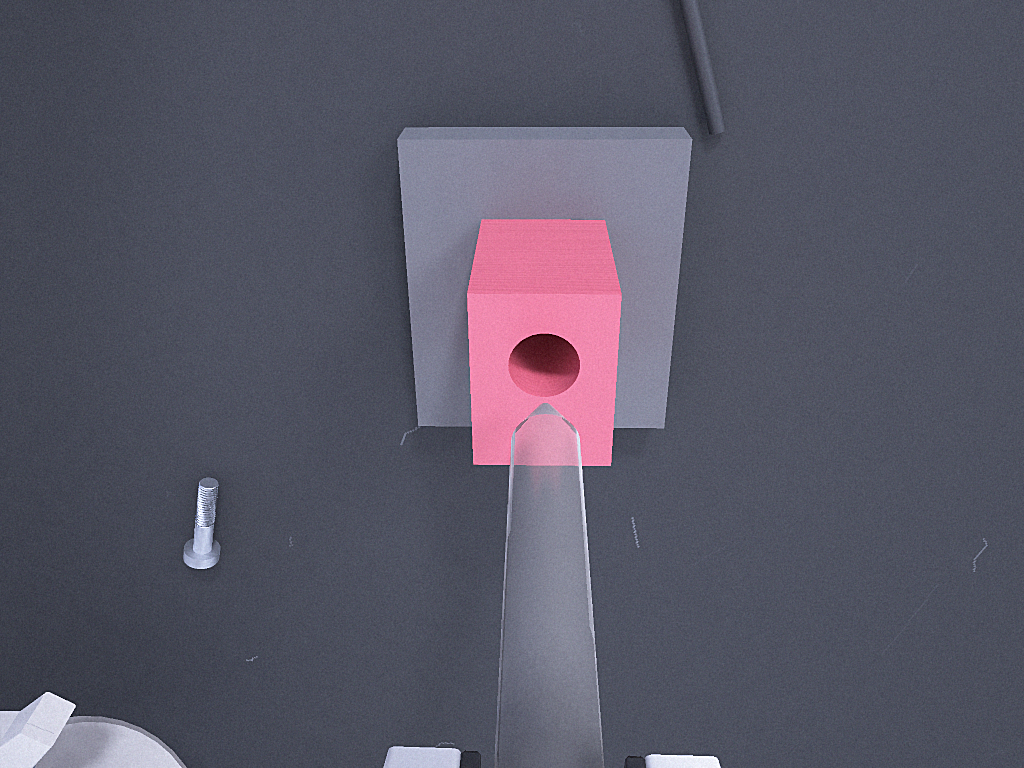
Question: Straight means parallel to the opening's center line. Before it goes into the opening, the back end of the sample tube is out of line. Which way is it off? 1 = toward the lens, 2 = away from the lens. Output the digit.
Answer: 2
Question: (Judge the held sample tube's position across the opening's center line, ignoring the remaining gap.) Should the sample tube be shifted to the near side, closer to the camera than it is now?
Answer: Yes
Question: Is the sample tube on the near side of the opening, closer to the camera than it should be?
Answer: No
